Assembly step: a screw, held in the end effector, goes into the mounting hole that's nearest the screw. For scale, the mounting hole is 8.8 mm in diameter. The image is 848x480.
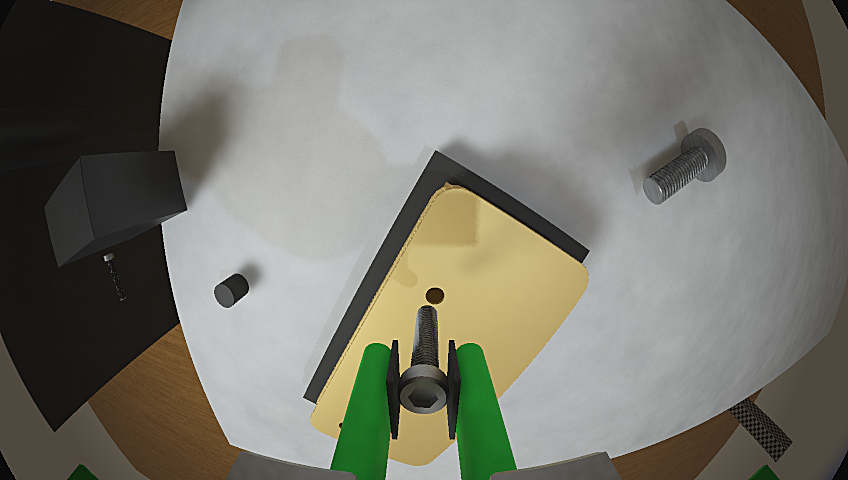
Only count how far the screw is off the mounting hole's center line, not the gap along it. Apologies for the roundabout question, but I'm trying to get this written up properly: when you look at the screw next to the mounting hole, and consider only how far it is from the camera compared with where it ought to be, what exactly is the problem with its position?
It's too close to the camera
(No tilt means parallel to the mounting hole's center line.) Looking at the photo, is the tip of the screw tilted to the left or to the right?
To the right.
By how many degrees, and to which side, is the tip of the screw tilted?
2° to the right
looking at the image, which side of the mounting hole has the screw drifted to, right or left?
left
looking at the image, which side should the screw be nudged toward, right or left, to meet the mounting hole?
right
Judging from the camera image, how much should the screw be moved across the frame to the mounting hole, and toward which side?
4 mm toward the right
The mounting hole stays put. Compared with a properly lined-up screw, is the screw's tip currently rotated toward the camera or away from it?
The tip is rotated 4° away from the camera.
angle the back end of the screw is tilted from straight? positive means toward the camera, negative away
+4°
